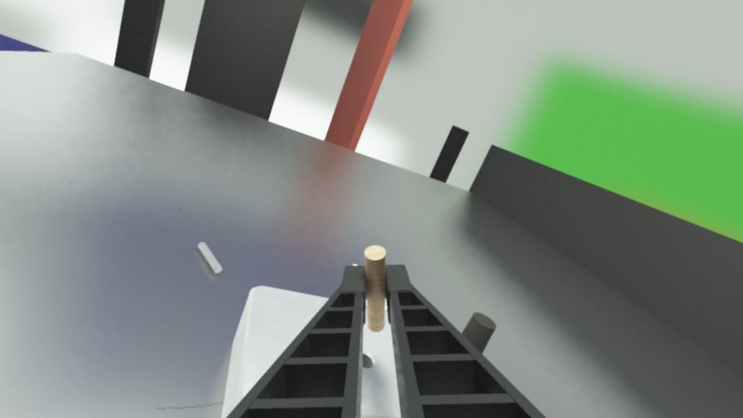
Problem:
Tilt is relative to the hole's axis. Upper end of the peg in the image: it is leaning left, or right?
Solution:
left
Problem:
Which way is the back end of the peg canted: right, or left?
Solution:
It's canted left.
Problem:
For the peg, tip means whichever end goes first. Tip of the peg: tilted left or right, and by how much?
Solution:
Right by 16°
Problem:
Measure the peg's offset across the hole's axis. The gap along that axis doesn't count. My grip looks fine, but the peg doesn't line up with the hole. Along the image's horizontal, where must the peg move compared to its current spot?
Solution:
To the right of it.
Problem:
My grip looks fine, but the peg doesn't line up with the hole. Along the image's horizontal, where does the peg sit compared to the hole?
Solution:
To the left of it.
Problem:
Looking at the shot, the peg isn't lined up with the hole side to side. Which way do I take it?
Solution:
Right
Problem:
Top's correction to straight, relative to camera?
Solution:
25° away from the camera.
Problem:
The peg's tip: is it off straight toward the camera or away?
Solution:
Away, by 25°.
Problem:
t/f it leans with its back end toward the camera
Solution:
true
